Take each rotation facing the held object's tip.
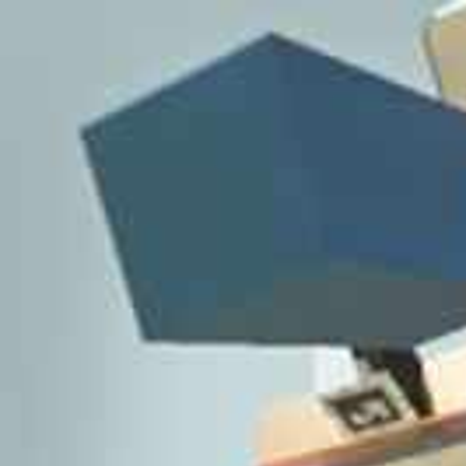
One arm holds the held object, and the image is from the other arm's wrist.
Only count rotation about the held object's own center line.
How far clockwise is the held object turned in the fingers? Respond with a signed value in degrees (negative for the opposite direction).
-4
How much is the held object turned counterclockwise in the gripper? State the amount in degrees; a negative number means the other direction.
4
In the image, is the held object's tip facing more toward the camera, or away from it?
Toward
